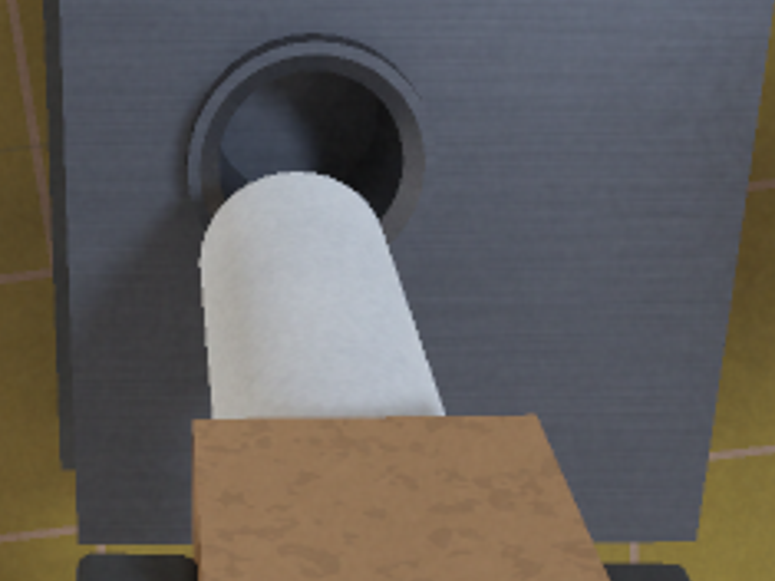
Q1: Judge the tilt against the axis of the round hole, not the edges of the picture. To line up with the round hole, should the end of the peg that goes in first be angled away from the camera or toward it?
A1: away
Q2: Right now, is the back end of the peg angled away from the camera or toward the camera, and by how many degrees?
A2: Away from the camera, 4 degrees
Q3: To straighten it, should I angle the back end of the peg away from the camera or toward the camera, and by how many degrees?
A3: Toward the camera, 4 degrees
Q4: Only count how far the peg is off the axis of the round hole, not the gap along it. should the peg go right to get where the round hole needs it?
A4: yes
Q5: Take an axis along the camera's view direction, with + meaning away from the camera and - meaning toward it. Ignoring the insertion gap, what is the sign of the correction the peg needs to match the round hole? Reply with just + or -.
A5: -
